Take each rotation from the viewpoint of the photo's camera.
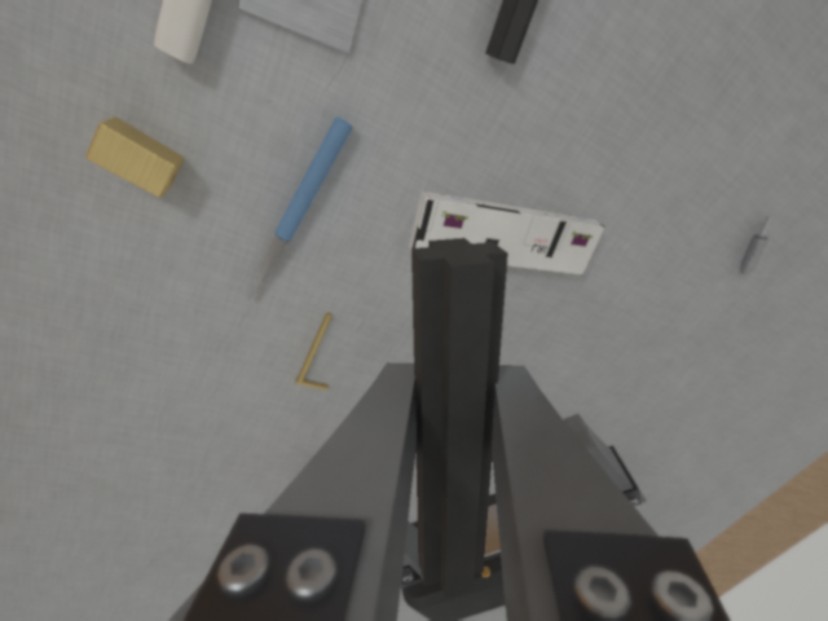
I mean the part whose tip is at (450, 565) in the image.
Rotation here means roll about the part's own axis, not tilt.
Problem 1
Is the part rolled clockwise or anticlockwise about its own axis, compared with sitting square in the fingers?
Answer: Anticlockwise
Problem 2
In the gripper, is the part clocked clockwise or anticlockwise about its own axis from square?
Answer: Anticlockwise
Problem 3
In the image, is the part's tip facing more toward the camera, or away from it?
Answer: Away
